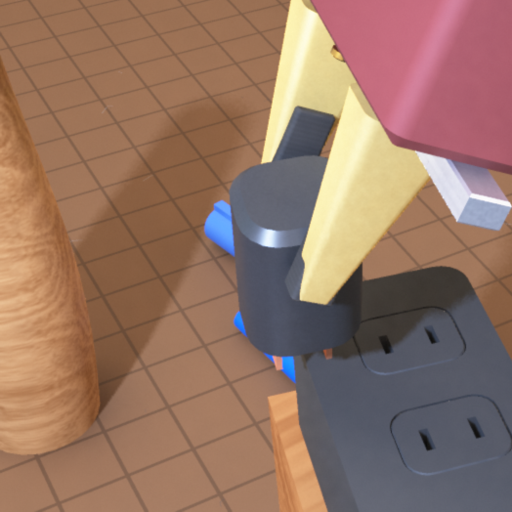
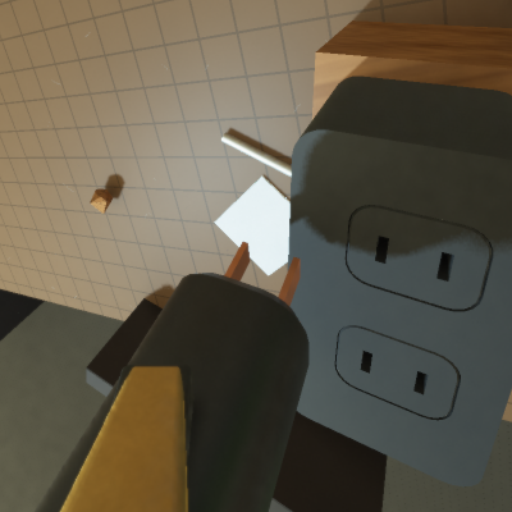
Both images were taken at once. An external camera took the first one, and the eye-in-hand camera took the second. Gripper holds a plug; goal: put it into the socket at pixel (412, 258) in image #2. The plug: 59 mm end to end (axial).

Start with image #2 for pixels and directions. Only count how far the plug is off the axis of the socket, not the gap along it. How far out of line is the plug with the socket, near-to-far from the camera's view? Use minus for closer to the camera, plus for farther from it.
+9.5 mm
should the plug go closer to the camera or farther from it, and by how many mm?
closer to the camera, 9.5 mm
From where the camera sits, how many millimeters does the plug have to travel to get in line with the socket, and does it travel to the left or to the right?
28.7 mm, to the right
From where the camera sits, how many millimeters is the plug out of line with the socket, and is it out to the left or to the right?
28.7 mm, to the left
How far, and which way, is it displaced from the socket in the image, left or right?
28.7 mm left
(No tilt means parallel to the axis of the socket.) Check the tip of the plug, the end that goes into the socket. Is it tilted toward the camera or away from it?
Toward the camera
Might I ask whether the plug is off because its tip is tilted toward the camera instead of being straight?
Yes
